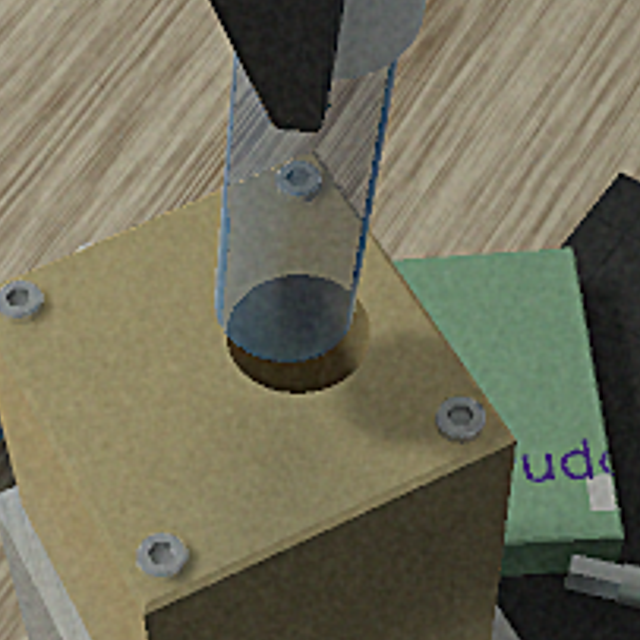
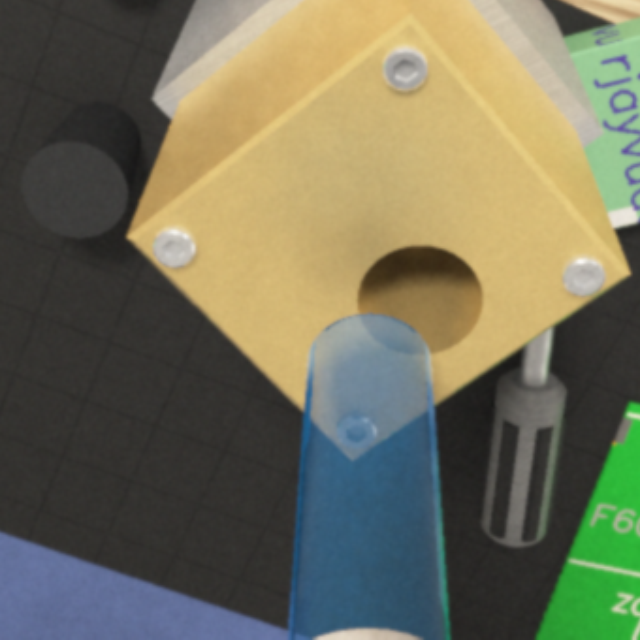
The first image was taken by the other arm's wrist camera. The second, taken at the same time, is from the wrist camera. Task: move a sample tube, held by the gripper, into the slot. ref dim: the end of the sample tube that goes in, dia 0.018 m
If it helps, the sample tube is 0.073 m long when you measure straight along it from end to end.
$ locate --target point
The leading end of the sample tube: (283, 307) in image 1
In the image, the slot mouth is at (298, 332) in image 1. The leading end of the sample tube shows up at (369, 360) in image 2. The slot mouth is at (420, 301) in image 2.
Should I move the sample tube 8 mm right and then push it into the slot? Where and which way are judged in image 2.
No. Tilt the sample tube's tail end 5° toward the camera, pivoting on its tip. Then make that move, and guide it straight in.
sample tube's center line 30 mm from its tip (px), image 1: (301, 164)
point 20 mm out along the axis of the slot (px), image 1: (295, 246)
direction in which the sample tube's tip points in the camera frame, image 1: [-0.02, 0.54, 0.84]
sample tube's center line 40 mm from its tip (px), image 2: (368, 568)
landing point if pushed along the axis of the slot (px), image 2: (369, 301)
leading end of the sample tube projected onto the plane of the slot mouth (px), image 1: (286, 380)
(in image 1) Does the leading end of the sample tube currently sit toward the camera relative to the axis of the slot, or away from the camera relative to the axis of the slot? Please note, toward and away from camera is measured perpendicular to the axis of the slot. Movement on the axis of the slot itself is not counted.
toward
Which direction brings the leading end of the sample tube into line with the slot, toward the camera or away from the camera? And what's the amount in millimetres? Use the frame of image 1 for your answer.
away, 8 mm
